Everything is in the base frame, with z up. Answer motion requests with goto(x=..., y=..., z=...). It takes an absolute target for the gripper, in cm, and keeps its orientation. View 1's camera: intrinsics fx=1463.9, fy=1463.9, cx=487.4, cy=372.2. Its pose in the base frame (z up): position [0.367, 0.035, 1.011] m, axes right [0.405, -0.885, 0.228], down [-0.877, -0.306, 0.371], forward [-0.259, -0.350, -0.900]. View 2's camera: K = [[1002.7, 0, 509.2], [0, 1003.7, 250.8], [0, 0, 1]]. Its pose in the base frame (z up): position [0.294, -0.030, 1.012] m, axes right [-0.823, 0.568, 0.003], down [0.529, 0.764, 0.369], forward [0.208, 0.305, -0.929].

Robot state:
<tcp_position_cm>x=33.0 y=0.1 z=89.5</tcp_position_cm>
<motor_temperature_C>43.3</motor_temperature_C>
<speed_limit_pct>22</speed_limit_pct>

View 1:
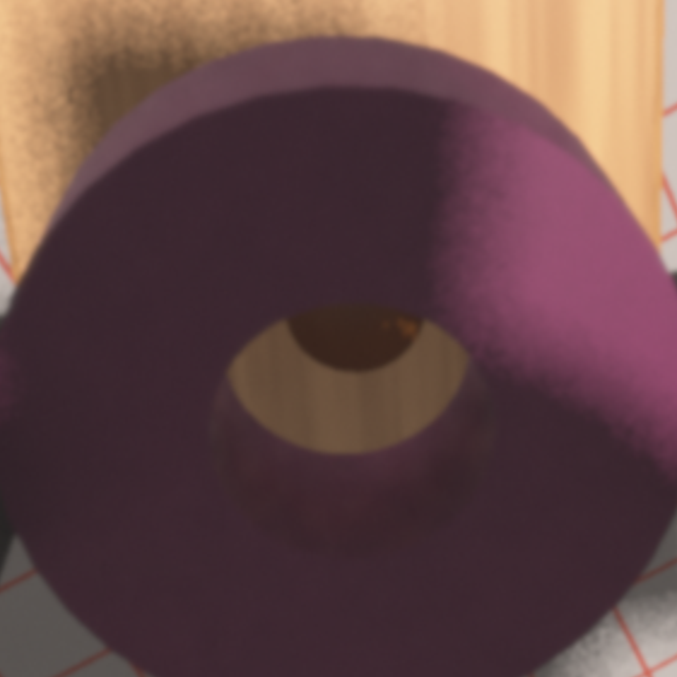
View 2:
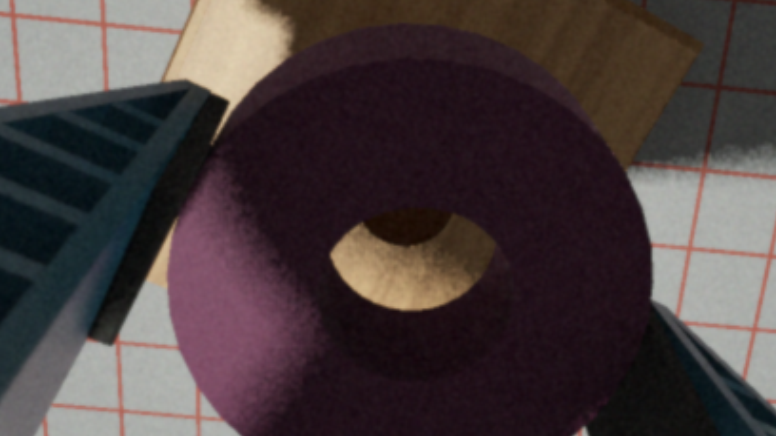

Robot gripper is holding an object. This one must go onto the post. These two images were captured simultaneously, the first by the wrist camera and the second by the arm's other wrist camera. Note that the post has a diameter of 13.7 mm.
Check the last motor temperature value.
43.3 C
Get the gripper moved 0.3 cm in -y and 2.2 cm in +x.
goto(x=35.2, y=-0.2, z=89.5)
